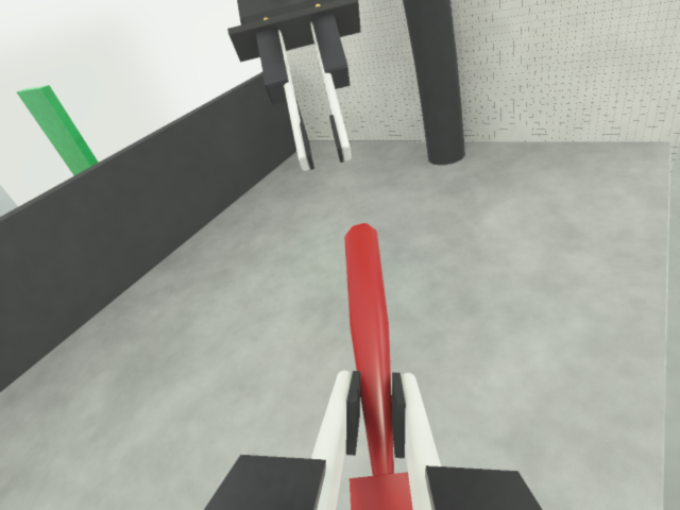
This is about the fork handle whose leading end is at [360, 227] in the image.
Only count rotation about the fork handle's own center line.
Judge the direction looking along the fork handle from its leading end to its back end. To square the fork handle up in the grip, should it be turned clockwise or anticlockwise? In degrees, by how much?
Anticlockwise, 15°
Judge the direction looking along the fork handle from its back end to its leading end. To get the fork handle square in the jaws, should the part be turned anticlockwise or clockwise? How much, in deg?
Clockwise, 15°
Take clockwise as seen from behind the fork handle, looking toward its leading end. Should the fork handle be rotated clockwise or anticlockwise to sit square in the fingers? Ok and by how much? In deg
Clockwise, 15°
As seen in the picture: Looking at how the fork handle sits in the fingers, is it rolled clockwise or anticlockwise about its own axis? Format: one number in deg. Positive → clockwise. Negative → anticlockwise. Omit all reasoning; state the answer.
-15
